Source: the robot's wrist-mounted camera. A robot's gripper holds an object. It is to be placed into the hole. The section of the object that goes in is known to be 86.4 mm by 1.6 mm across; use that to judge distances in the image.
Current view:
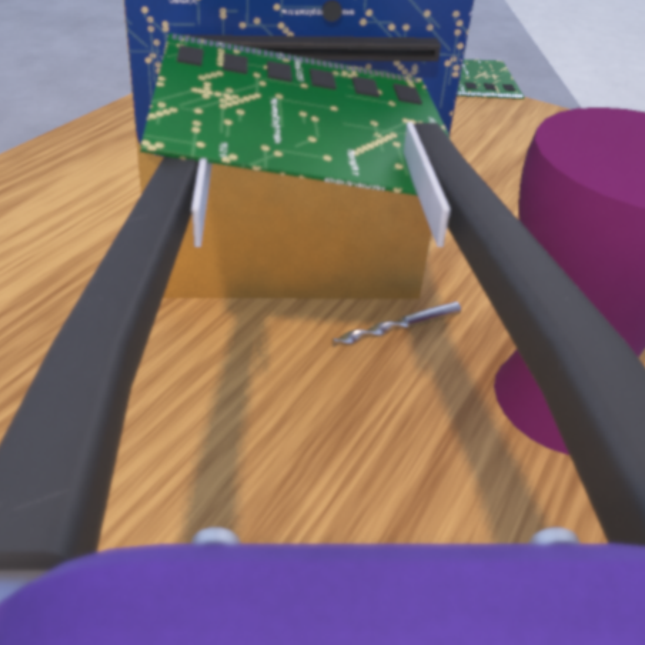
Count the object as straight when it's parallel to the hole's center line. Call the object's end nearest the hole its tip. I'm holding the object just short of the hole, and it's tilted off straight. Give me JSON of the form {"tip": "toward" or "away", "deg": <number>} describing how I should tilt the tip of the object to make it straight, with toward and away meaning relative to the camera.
{"tip": "away", "deg": 2}

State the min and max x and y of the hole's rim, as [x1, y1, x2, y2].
[184, 47, 432, 57]

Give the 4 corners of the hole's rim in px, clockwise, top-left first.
(184, 47), (432, 49), (431, 57), (184, 54)

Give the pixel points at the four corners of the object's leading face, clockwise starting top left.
(175, 34), (415, 77), (414, 81), (174, 38)

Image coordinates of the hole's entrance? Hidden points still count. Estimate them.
(308, 52)

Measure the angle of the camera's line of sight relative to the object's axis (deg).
25°

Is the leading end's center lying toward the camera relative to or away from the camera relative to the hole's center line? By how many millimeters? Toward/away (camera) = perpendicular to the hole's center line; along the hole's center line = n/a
Toward, 1.9 mm

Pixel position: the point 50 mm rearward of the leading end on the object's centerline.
(309, 136)

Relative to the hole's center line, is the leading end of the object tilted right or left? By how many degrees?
0°

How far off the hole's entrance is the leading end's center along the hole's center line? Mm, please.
8.3 mm

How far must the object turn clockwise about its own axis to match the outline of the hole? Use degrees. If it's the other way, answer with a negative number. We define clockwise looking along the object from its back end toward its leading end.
-11

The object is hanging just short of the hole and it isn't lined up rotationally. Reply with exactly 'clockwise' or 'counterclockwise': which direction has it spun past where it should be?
clockwise

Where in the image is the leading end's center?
(297, 58)

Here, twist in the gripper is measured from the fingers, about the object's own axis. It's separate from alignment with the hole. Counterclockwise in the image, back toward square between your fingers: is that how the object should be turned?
Yes

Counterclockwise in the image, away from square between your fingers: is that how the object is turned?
No

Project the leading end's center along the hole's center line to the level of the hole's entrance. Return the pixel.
(296, 49)

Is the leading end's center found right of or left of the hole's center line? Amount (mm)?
Left, 4.0 mm

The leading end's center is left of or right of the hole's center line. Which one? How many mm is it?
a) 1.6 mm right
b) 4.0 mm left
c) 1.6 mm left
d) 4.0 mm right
b

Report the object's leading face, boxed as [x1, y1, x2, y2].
[174, 34, 415, 81]

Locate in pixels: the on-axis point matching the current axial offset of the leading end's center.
(310, 61)
